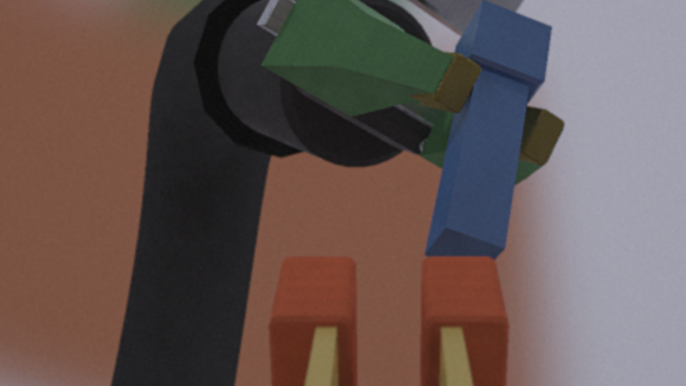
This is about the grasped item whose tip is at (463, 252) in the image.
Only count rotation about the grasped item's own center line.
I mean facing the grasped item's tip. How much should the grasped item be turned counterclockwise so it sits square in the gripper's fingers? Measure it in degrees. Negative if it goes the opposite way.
-21
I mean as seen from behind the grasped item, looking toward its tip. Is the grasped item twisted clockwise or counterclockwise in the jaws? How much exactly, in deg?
Clockwise, 21 deg
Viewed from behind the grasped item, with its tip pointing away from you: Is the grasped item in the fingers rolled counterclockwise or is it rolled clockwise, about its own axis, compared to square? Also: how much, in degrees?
Clockwise, 21 deg
